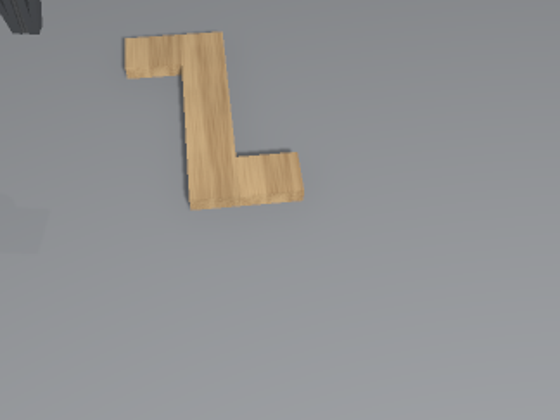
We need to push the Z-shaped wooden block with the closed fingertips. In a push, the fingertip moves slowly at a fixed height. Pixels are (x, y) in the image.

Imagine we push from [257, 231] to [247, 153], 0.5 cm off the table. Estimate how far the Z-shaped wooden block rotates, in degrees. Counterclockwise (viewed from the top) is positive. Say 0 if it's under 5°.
6
